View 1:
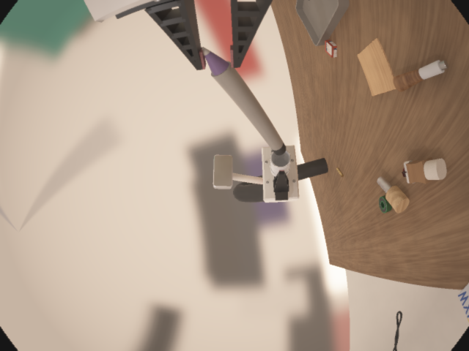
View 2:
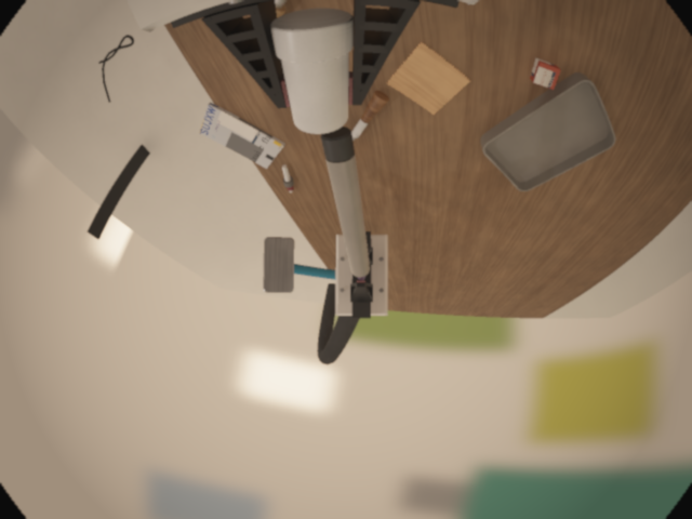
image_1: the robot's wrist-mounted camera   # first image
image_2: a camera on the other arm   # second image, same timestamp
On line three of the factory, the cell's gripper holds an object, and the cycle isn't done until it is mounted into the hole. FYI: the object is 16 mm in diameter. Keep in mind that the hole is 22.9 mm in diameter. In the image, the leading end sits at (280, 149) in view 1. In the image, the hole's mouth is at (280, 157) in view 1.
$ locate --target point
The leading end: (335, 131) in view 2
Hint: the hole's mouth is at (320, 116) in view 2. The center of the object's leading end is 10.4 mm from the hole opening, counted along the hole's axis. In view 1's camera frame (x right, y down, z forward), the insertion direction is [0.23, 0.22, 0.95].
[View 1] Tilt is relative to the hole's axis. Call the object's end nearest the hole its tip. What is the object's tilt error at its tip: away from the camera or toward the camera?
The tip is off by 6° toward the camera.
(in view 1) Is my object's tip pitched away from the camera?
No.
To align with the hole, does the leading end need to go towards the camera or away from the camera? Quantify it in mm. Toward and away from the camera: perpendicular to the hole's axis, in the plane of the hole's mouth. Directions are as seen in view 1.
Towards, 6.7 mm
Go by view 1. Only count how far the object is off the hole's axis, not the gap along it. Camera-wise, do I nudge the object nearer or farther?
nearer
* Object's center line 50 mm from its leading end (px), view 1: (264, 126)
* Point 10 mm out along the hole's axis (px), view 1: (280, 155)
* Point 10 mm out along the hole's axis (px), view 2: (322, 131)
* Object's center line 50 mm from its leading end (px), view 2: (348, 203)
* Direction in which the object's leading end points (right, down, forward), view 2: [-0.14, -0.58, -0.80]
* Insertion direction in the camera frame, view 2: [0.00, -0.32, -0.95]
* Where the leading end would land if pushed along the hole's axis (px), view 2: (335, 116)
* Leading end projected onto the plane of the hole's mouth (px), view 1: (280, 152)
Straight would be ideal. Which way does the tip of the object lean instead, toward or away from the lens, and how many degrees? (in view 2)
Away from the lens, 18°
